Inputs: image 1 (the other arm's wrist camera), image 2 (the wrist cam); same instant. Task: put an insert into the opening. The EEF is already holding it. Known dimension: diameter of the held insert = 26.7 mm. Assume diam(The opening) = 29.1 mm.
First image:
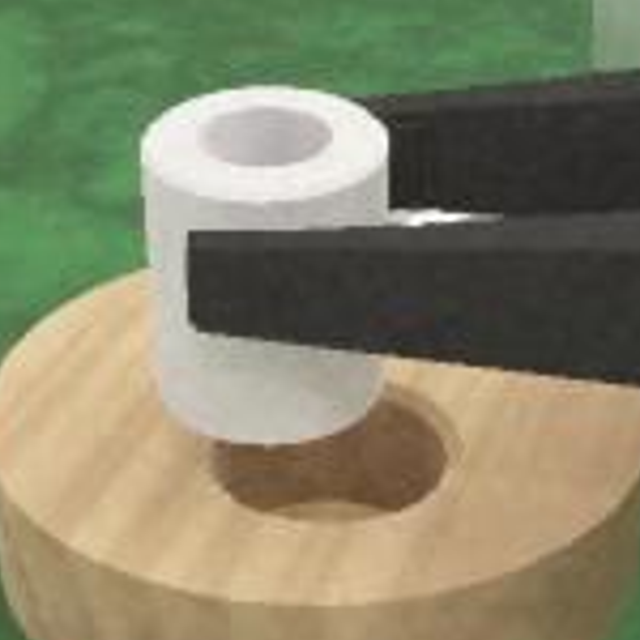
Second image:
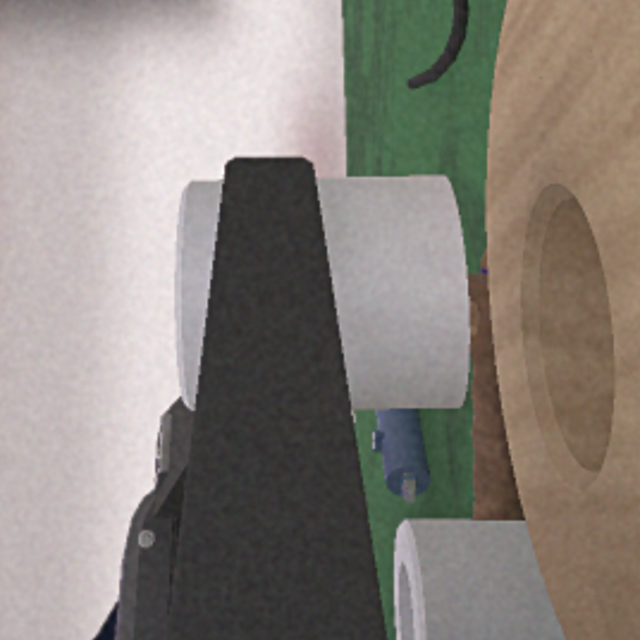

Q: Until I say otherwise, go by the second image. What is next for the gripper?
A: Swing the insert's back end 2° nearer to the camera, pivoting on its leading end. Shift the insert 4.5 mm toward the bottom of the picture and 5.8 mm nearer to the camera. Then guide it straight in.
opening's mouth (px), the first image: [328, 442]
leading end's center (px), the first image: [271, 377]
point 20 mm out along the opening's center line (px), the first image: [328, 299]
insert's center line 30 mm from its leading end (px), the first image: [264, 146]
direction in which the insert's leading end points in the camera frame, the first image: [0.01, 0.84, 0.54]
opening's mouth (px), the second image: [561, 329]
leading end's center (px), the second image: [448, 288]
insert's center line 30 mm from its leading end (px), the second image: [196, 292]
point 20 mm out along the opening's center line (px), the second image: [381, 328]
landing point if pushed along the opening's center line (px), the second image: [543, 289]
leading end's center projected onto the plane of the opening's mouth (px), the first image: [272, 456]
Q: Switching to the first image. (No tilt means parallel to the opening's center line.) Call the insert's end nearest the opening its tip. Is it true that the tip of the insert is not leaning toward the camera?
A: Yes
